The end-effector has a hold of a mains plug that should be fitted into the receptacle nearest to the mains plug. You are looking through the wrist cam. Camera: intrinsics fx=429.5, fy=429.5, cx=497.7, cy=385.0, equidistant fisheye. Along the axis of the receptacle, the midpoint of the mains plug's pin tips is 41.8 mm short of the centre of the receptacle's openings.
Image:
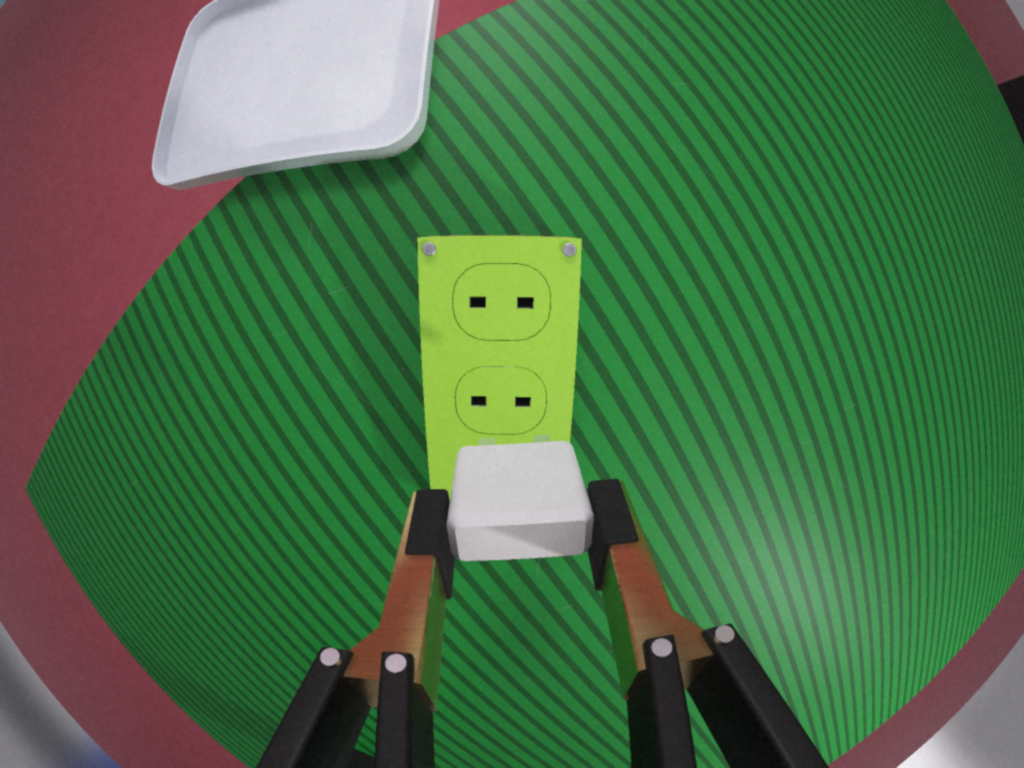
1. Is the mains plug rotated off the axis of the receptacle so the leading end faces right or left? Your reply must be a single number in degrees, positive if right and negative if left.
-2
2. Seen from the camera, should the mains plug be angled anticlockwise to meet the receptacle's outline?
No
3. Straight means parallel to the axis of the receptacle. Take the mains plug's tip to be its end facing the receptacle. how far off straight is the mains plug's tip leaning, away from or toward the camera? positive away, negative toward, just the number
-2°
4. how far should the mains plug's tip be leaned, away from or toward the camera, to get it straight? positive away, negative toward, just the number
+2°
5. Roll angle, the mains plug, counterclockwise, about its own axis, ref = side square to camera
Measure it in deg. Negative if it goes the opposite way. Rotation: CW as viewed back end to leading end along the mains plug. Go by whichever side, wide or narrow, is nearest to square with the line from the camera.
-1
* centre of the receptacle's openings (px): (500, 401)
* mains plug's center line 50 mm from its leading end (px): (519, 518)
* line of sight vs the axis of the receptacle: 22 degrees
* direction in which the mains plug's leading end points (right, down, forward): [0.00, -0.37, 0.93]
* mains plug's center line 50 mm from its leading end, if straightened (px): (515, 515)
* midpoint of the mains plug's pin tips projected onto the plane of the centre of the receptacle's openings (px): (513, 401)
